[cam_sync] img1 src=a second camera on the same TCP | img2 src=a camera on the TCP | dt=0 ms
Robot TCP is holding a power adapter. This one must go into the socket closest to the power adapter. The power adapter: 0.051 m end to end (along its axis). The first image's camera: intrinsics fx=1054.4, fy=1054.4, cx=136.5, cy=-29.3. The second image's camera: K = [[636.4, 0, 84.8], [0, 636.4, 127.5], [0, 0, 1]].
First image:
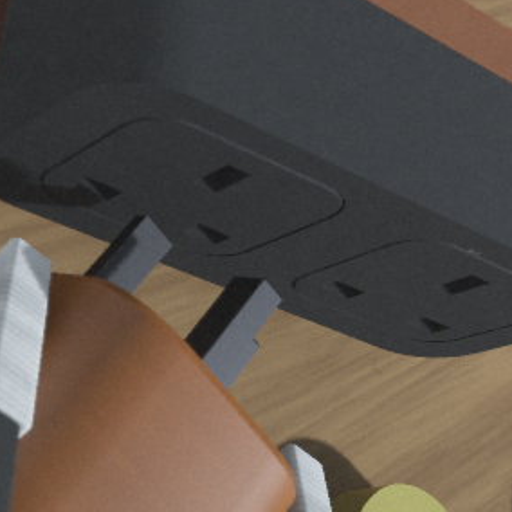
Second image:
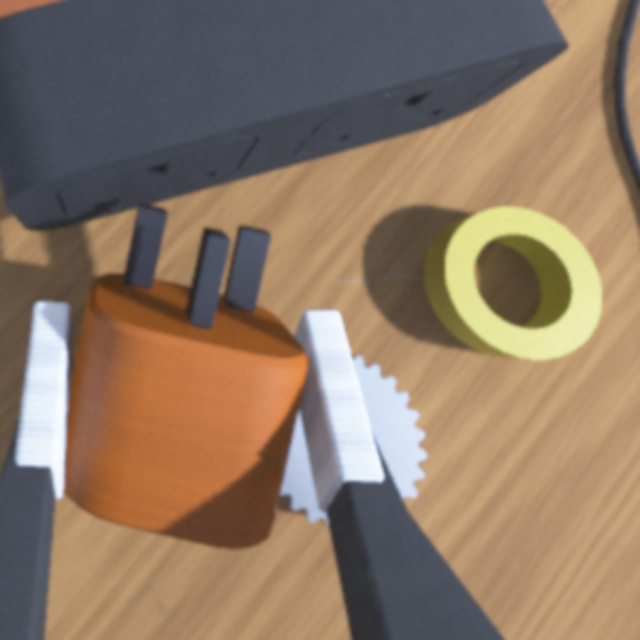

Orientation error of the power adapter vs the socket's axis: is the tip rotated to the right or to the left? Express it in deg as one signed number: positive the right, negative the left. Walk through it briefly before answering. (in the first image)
Tip at x=231, y=282
30 mm back along its center line: x=100, y=447
If it were straight, that would be at x=221, y=502
The difference has a component of 124.3 px to the left
At about 7.48 px/mm, that's 124.3 / 7.48 = 16.6 mm
Its tail end leans asin(16.6 / 30) = 34° that way, so its tip points to the right
Answer: 34
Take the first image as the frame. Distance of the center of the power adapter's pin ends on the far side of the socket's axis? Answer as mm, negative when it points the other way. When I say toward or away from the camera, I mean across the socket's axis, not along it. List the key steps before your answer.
The first image: tip at x=231, y=282, socket at x=190, y=194
The second image: tip at x=210, y=224, socket at x=155, y=180
Let g be the gap along the axis, d the offset away from the first image's camera, and s the offset to the right in the first image
s ≈ 7.2 mm
In the first image it looks 12.3 mm out along the axis: 0.9 g + 0.43 d - 0.01 s = 12.3
In the second image it looks 8.0 mm across the axis (right is positive): 0.51 d + 0.86 s = 8.0
Solving: g = 12.1 mm, d = 3.5 mm
Answer: 3.5
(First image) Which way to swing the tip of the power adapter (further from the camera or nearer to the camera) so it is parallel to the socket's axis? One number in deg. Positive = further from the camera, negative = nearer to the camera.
-1
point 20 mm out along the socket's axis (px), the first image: x=179, y=323
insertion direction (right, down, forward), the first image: [0.10, -0.79, 0.61]
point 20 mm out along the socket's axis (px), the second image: x=184, y=275
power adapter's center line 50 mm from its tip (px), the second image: x=158, y=467
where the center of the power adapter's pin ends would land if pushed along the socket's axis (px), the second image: x=192, y=168
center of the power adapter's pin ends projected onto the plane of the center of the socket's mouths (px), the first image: x=235, y=208
